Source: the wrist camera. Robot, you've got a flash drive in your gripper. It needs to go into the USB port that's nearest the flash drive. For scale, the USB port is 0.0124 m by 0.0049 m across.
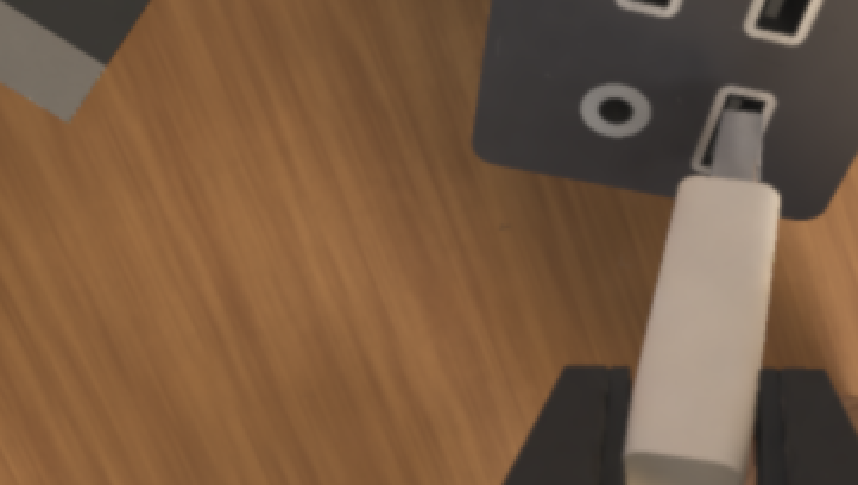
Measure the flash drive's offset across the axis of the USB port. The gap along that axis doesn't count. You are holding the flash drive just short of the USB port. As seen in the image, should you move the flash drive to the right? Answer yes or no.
No
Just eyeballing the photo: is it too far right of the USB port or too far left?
It's too far right.
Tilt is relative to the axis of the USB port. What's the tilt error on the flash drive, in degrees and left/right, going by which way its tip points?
9° right
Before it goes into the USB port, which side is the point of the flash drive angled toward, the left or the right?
It's angled toward the right.
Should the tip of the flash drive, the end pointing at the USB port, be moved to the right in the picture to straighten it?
No
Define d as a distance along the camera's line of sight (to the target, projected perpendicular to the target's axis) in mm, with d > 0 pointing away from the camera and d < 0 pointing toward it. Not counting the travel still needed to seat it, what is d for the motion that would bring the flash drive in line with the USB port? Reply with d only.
3
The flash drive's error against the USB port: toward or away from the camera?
Toward
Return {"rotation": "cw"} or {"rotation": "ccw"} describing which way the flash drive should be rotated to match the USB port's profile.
{"rotation": "cw"}
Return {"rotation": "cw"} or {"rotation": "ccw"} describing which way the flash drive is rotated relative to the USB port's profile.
{"rotation": "ccw"}
